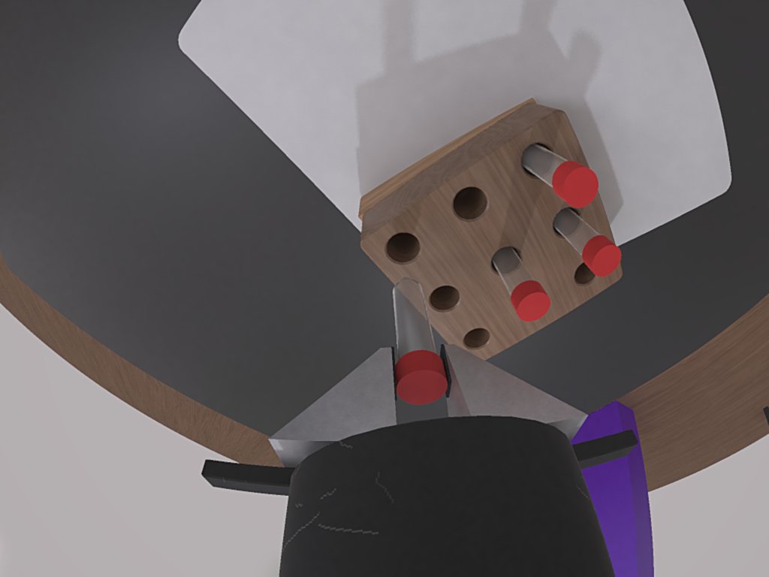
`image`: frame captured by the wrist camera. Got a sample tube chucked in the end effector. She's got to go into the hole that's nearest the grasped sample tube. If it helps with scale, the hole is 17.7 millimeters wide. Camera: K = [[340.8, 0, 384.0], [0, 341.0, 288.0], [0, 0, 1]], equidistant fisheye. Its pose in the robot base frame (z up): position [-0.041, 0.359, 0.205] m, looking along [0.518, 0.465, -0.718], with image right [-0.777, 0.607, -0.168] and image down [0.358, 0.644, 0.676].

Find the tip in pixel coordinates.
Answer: (405, 279)

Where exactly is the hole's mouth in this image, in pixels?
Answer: (403, 248)

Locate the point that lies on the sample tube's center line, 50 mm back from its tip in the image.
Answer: (415, 341)

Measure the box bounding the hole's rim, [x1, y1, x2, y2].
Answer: [386, 233, 420, 263]

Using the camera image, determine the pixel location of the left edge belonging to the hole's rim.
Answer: (386, 251)

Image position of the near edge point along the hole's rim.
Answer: (401, 233)

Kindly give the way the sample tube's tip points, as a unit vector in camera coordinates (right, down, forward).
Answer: [-0.02, -0.51, 0.86]

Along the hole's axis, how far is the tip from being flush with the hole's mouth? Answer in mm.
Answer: 10.2 mm

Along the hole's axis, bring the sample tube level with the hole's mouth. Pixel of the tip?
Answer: (404, 268)

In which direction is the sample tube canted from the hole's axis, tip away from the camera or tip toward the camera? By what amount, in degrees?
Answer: away, 4 deg

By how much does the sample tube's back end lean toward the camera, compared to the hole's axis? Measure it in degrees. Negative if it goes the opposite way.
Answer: 4

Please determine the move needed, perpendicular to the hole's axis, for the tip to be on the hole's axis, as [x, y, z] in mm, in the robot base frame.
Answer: [-6.5, -10.1, -1.6]

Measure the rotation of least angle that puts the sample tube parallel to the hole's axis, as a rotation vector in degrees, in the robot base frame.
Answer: [-3, 3, -1]

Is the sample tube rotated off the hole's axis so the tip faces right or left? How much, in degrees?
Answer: left, 1 deg

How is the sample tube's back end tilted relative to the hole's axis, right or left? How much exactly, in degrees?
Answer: right, 1 deg

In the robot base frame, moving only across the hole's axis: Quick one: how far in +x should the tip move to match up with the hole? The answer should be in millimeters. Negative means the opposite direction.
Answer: -6.5

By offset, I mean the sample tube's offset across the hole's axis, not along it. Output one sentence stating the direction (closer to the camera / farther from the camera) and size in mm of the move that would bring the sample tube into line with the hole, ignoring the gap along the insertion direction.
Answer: Move it 12.1 mm closer to the camera.

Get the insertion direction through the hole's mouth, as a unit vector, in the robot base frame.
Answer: [0.24, 0.00, -0.97]

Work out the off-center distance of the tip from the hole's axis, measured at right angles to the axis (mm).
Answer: 12.1 mm
